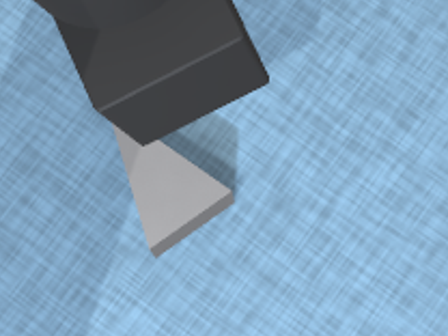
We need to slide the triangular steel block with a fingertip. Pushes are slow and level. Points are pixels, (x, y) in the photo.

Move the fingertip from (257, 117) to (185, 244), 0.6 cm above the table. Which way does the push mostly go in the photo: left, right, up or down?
down

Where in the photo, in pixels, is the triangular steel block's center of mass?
(165, 186)

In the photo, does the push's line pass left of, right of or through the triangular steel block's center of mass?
Right of it

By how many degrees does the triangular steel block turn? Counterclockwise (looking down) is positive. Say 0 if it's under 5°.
-60
